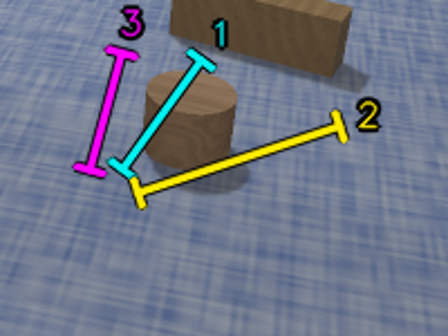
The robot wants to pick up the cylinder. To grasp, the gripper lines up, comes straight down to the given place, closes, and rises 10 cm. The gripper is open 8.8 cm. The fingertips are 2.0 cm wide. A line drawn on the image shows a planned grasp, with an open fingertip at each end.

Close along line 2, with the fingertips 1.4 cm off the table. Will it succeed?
No
